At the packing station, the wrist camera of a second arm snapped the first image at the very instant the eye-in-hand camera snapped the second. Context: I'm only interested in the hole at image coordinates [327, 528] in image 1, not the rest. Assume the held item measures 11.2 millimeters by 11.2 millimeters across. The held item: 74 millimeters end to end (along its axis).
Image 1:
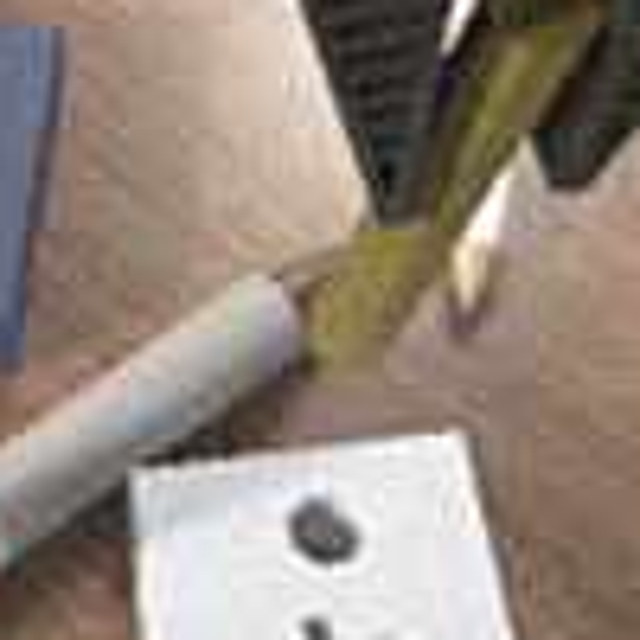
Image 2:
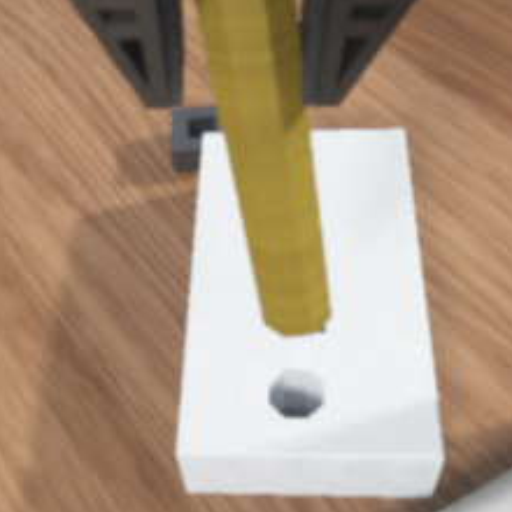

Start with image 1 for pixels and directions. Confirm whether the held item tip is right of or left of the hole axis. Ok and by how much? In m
Left, 0.003 m
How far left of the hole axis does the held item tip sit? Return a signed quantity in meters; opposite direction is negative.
0.003
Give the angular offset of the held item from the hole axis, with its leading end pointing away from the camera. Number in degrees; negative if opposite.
5
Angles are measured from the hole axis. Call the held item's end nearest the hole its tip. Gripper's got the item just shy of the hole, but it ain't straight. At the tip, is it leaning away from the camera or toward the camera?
Away
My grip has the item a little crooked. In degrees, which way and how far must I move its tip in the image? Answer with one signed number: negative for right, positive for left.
-9°
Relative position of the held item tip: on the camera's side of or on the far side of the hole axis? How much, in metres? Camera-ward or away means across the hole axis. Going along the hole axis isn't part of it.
Far side, 0.007 m
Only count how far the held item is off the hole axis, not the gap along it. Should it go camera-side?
Yes.
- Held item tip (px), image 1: (349,334)
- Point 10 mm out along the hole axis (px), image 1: (335,497)
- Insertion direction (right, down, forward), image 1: [-0.01, 0.40, 0.92]
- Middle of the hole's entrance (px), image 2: (295,391)
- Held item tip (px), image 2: (297,310)
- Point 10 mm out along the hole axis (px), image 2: (295,367)
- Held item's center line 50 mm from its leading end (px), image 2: (251,32)
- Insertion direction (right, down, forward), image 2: [0.09, 0.61, 0.79]
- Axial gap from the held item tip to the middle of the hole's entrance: 0.042 m
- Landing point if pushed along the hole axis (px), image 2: (297,425)
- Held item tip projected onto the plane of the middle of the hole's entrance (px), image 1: (316,484)
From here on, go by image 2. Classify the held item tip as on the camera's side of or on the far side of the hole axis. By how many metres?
Camera's side, 0.008 m
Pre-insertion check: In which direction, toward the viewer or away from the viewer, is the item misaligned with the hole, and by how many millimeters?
Toward the viewer, 8 mm
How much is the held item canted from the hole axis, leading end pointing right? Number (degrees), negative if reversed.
6
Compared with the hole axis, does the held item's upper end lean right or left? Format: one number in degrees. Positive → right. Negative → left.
-6
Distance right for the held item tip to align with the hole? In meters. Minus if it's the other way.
0.000
